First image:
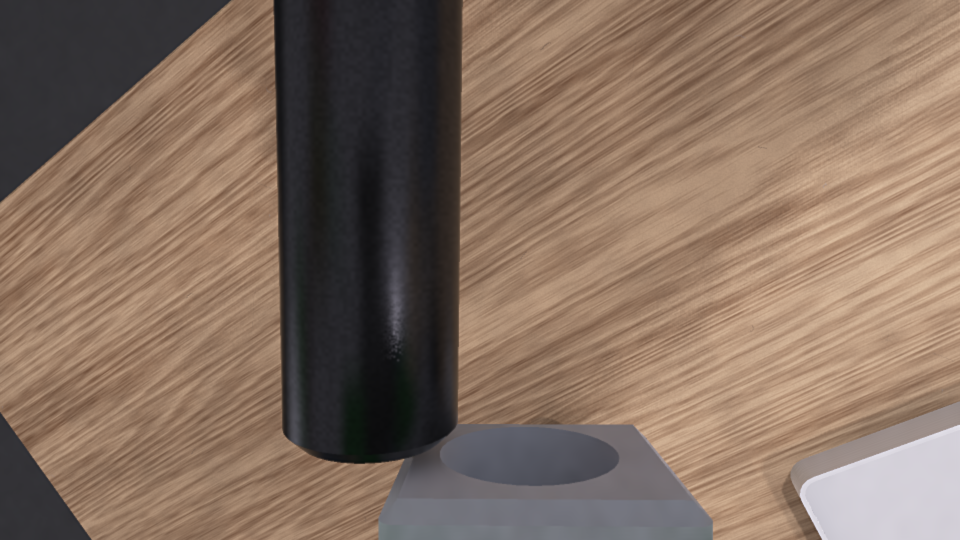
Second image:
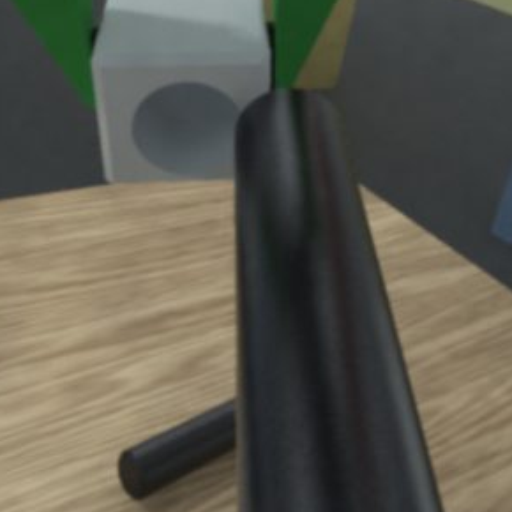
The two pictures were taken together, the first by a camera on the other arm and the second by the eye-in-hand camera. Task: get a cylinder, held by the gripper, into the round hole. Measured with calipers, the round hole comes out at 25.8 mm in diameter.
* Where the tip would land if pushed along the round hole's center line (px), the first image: [372, 453]
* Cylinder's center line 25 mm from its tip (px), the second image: [296, 196]
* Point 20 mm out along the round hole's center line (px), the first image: [528, 314]
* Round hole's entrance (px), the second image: [188, 130]
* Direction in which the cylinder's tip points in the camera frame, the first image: [-0.02, 0.99, 0.11]
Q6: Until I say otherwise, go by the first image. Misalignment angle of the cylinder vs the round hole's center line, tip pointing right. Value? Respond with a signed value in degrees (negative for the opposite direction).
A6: -1
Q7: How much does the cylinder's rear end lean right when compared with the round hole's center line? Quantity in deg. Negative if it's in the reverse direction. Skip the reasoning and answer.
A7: 1
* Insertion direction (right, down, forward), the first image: [0.00, 1.00, 0.03]
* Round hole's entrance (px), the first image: [528, 452]
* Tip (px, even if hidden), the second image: [288, 132]
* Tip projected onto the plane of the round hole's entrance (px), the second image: [287, 125]
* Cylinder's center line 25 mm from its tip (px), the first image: [371, 261]
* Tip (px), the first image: [372, 433]
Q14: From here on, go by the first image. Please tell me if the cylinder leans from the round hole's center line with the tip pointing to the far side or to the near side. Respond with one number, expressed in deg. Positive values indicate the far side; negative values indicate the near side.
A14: 5
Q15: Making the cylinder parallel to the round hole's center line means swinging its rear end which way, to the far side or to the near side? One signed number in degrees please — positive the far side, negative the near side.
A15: 5
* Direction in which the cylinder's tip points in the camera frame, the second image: [-0.02, -0.45, 0.89]
